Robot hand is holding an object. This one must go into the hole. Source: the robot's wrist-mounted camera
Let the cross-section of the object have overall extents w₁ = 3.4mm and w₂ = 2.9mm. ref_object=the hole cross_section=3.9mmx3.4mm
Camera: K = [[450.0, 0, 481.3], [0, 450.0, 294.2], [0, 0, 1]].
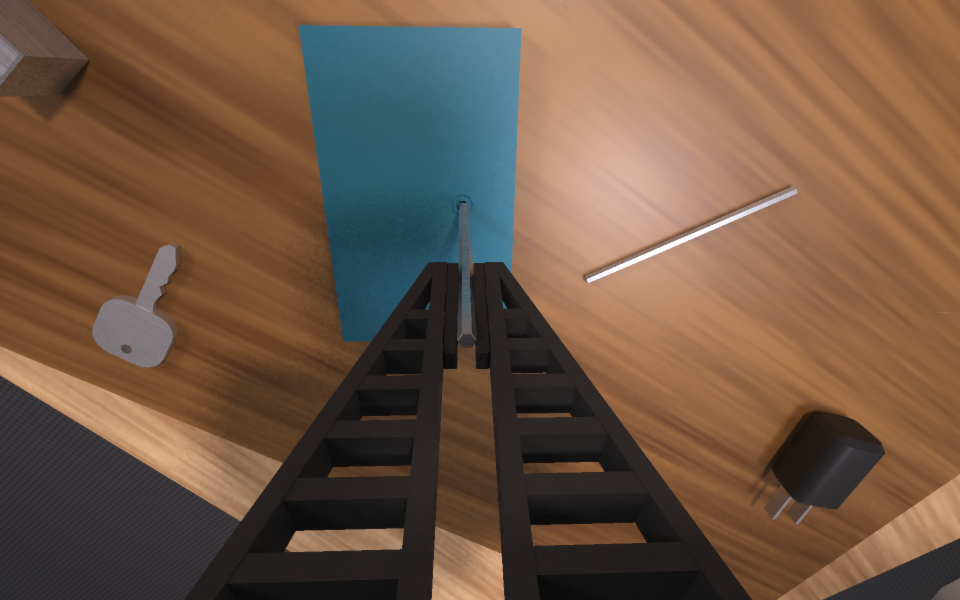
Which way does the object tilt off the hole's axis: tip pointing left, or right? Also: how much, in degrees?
0°
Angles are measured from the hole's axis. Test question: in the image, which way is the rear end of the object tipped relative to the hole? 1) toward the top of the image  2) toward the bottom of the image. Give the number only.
2
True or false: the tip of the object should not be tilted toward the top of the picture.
True
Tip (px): (464, 207)
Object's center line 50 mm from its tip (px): (465, 273)
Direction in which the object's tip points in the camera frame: [-0.04, -0.47, 0.88]
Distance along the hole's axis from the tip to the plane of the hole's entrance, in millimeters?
Hard to tell when looking along the axis: about 0 to 13 mm. A side view would settle it.
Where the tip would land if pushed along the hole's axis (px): (464, 205)
